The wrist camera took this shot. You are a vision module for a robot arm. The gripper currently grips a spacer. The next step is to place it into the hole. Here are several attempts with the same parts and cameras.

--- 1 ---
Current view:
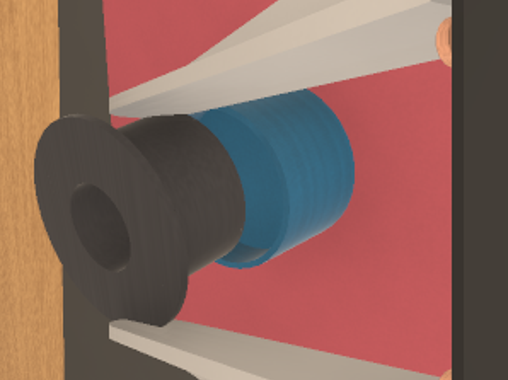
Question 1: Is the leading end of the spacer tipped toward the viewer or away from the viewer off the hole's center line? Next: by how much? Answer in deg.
Toward, 2.1 deg
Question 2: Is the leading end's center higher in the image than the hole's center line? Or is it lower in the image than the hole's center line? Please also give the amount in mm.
Higher, 3.3 mm
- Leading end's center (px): (184, 186)
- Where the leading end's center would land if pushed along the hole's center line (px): (212, 175)

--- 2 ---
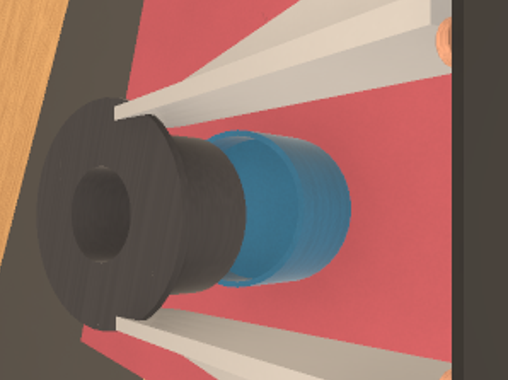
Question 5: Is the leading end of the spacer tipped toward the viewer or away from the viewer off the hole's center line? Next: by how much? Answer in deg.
Toward, 5.8 deg
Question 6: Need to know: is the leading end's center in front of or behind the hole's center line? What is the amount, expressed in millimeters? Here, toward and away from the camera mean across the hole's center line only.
In front, 3.8 mm
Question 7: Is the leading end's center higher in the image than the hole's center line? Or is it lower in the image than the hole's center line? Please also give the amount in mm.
Lower, 1.7 mm
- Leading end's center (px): (184, 215)
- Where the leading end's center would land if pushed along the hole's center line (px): (244, 215)

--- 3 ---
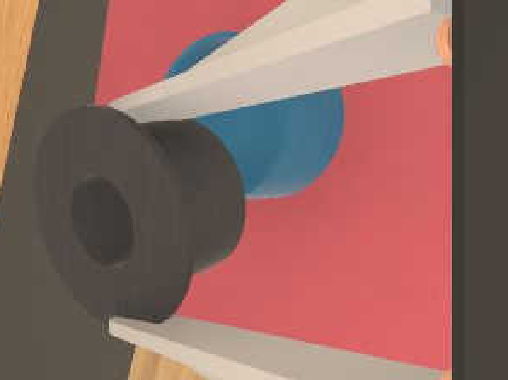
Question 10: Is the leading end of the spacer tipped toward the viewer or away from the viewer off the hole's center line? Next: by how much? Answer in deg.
Toward, 4.5 deg
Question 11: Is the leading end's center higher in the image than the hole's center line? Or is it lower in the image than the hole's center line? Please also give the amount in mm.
Lower, 18.8 mm
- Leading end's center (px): (182, 193)
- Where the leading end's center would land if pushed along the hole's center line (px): (219, 192)

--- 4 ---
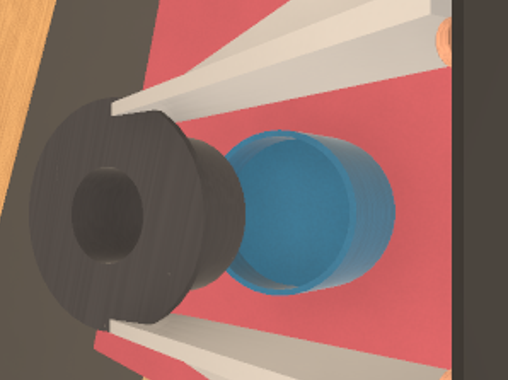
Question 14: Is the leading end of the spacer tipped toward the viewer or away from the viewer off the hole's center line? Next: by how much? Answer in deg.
0.0 deg
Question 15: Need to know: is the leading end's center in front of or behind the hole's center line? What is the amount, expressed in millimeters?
Behind, 12.1 mm
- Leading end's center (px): (177, 214)
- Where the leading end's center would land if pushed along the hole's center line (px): (231, 213)
